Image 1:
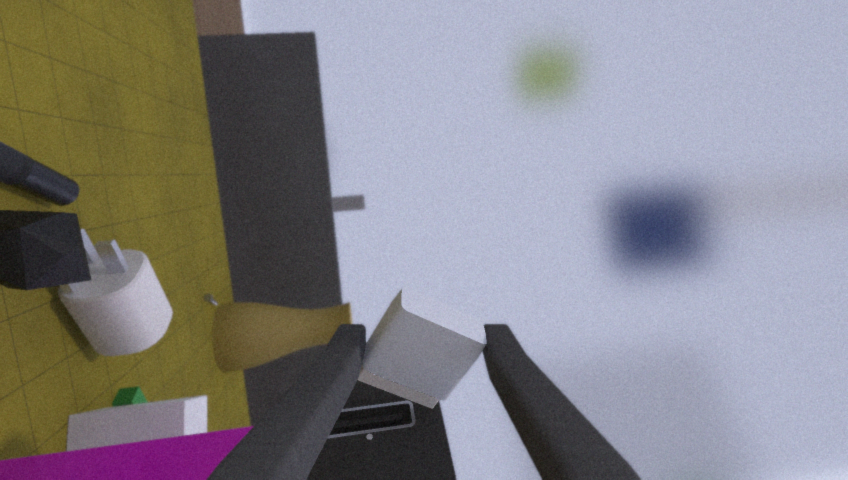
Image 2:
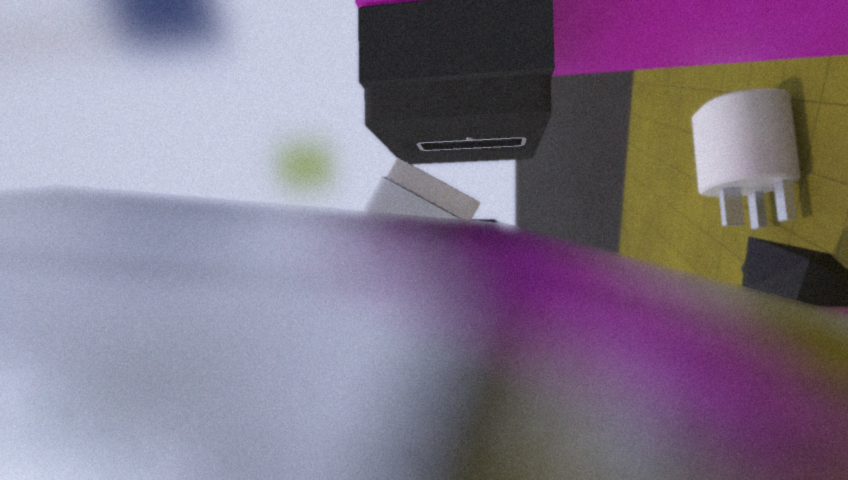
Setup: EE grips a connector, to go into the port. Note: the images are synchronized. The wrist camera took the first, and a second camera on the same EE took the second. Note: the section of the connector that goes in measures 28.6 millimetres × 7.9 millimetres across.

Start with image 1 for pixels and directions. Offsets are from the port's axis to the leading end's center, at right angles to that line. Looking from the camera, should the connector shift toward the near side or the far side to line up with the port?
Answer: Near side

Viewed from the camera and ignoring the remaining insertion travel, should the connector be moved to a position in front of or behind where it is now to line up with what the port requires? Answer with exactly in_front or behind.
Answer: in_front

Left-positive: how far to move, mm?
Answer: 10 mm

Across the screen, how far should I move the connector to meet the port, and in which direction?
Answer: 10 mm to the left

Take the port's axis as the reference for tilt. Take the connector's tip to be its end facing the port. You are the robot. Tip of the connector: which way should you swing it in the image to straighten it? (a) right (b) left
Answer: a

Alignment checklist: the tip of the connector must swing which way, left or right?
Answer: right

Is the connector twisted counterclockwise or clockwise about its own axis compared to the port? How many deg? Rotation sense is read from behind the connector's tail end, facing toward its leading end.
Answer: Clockwise, 9°

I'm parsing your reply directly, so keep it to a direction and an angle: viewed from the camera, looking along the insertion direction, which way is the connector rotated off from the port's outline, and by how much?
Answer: clockwise 9°
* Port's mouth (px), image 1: (368, 418)
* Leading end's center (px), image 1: (395, 386)
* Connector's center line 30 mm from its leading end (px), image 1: (439, 322)
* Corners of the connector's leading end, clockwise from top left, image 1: (358, 363), (432, 392), (433, 409), (356, 380)
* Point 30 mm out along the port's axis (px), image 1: (361, 355)
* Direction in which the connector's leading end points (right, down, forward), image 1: [-0.48, 0.79, 0.38]
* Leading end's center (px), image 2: (438, 180)
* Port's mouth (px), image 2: (471, 144)
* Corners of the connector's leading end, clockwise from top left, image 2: (396, 156), (481, 202), (478, 203), (398, 159)
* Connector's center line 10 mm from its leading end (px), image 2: (423, 209)
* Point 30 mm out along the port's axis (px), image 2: (473, 246)
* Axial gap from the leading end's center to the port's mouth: 10 mm
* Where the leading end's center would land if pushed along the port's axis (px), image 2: (438, 149)
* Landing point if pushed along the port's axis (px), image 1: (397, 405)
